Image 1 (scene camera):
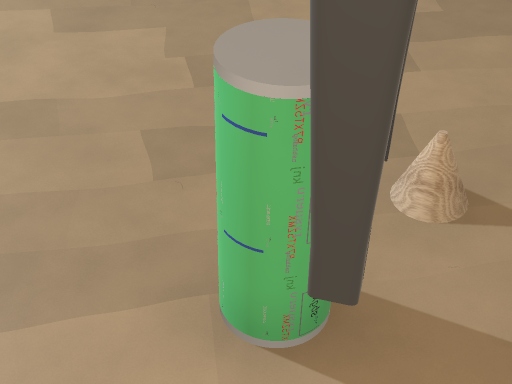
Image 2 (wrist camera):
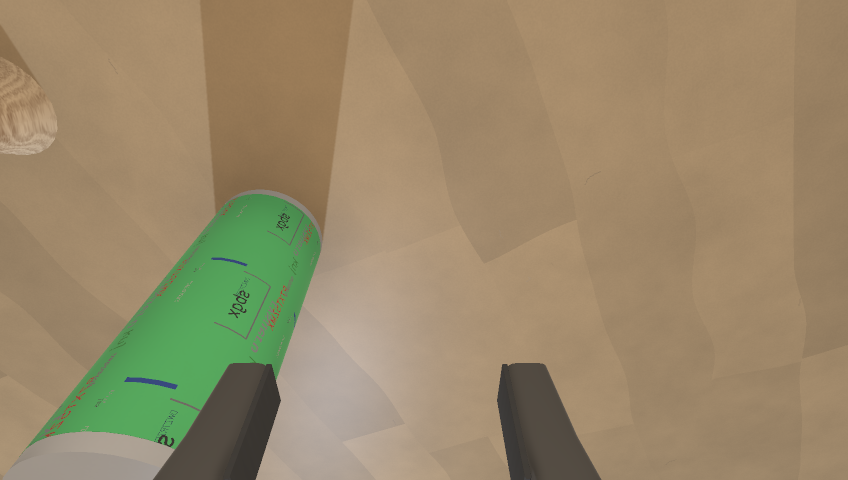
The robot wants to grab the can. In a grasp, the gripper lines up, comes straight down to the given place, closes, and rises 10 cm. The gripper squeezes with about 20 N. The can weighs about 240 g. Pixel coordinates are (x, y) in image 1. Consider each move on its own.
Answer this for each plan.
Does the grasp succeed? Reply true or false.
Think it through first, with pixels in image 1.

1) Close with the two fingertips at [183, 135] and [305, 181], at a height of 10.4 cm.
Way in: clear.
The fingers overlap it by 3.0 cm from their tips.
They meet a corner or a slope.
That's too steep for friction to hold.
Answer: false

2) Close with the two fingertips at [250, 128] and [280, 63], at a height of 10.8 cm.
Way in: a finger hits the can at [267, 69].
Answer: false
